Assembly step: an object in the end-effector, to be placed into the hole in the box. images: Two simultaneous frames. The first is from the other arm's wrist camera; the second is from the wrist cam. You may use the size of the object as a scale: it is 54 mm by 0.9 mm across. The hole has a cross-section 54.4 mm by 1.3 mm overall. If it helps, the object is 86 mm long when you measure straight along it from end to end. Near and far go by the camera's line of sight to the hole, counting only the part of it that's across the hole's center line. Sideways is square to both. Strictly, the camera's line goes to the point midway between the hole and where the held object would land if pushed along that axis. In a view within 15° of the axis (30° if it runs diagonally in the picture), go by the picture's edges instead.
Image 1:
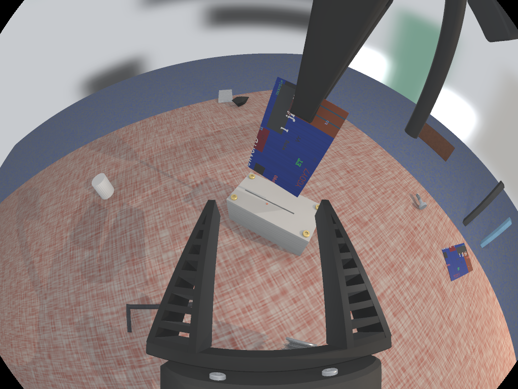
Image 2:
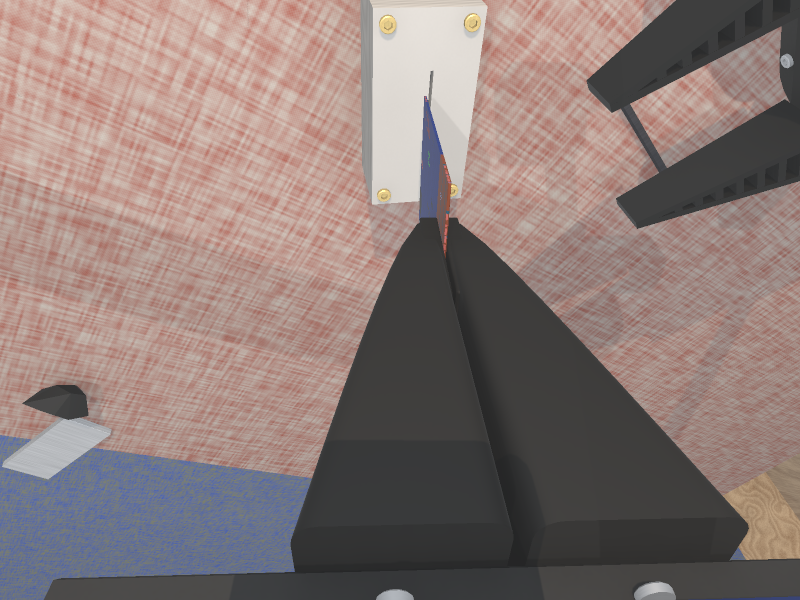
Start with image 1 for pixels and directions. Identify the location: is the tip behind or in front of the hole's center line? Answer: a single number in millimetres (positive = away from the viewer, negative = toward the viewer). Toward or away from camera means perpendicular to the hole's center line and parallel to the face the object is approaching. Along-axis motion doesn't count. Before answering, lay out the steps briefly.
Image 1: tip at (272, 181), hole at (268, 201)
Image 2: tip at (422, 162), hole at (427, 132)
Let g be the gap along the axis, d the offset away from image 1's camera, and s the offset to the right in image 1
s ≈ 0.5 mm
In image 1 it looks 18.2 mm out along the axis: 0.61 g + 0.8 d = 18.2
In image 2 it looks -6.9 mm across the axis (right is positive): -1.0 d + 0.07 s = -6.9
Solving: g = 20.7 mm, d = 6.9 mm
=> 6.9
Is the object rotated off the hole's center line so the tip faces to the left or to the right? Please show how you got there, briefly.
Tip at (272, 181)
50 mm back along its center line: (293, 135)
If it were straight, that would be at (278, 134)
The difference has a component of 15.1 px to the right
At about 1.36 px/mm, that's 15.1 / 1.36 = 11.1 mm
Its tail end leans asin(11.1 / 50) = 13° that way, so its tip points to the left
=> Left
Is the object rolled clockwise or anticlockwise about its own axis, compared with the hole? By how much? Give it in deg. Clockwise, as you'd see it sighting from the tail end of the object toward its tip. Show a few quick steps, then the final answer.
Across its tip, its midline runs from (248, 167) to (296, 196)
Matched to the hole, that would run from (248, 167) to (296, 196)
So it's rolled about 0°
=> 0°
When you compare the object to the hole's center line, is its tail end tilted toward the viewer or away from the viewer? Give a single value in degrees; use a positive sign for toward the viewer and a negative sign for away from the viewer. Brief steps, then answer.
Tip at (272, 181)
50 mm back along its center line: (293, 135)
If it were straight, that would be at (278, 134)
The difference has a component of 2.6 px away from the viewer
At about 0.72 px/mm, that's 2.6 / 0.72 = 3.6 mm
Its tail end leans asin(3.6 / 50) = 4° that way, so its tip points toward the viewer
=> -4
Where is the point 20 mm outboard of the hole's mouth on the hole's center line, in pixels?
(270, 187)
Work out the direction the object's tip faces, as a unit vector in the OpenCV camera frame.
[-0.28, 0.63, 0.72]
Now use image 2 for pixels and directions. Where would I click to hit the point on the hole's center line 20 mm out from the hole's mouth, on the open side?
(437, 156)
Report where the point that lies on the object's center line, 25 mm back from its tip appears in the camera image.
(426, 186)
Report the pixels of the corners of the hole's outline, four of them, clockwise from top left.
(430, 73), (433, 73), (424, 183), (421, 183)
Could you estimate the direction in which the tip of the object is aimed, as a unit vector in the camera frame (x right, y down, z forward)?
[-0.04, -0.57, 0.82]
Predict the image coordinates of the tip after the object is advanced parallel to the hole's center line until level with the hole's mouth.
(412, 137)
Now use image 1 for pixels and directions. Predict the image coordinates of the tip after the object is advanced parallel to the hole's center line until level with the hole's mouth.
(270, 195)
